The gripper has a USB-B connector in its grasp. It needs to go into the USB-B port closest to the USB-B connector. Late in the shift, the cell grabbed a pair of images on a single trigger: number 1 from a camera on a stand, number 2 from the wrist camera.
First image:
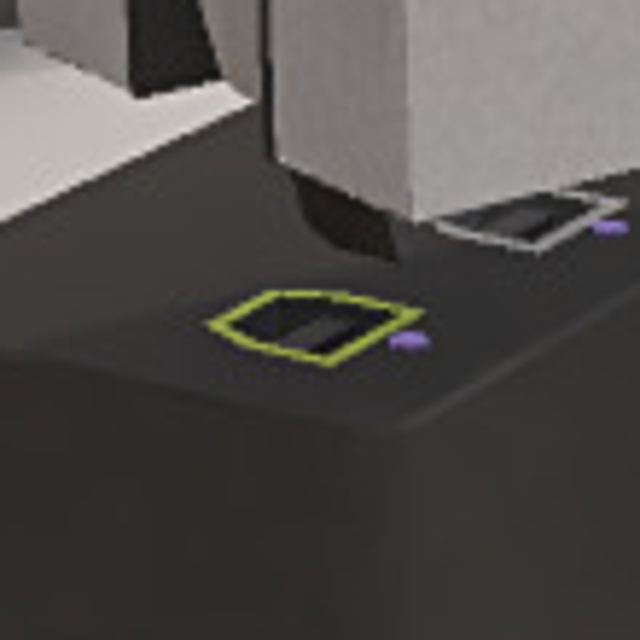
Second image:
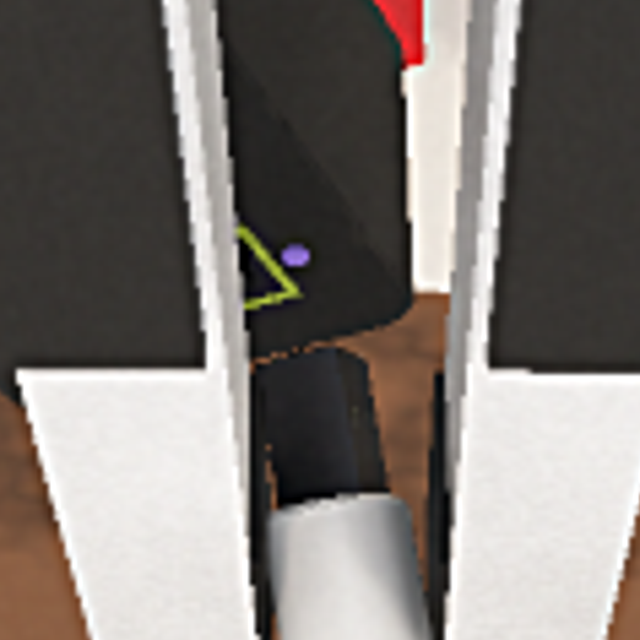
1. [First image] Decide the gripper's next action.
Tilt the USB-B connector's rear end 13° right and 19° to the far side, pivoting on its tip. Roll it 4° counterclockwise, as seen from its rear end. Move the USB-B connector 4.5 mm left and 5.3 mm to the far side. Then guide it straight in.
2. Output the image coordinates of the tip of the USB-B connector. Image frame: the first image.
(386, 209)
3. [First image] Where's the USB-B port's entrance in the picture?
(308, 323)
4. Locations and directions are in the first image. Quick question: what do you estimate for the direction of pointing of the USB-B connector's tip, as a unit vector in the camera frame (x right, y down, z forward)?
[0.25, 0.83, 0.49]
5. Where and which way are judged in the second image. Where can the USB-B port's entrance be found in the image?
(220, 274)
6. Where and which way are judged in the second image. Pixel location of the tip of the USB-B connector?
(307, 359)
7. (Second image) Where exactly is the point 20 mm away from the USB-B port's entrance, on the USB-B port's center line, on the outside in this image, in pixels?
(222, 492)
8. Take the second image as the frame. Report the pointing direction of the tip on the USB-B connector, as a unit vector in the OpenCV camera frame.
[-0.17, -0.98, -0.03]
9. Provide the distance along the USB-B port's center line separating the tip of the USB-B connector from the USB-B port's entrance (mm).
8.6
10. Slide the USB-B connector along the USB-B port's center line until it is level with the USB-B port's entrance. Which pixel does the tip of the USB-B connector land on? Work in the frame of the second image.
(305, 268)
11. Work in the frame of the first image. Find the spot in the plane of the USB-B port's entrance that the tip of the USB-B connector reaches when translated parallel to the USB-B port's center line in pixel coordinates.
(387, 356)
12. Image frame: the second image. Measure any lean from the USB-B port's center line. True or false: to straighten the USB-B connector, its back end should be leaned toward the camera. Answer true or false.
true
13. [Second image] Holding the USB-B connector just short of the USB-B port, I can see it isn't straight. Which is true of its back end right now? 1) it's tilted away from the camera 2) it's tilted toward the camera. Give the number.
1
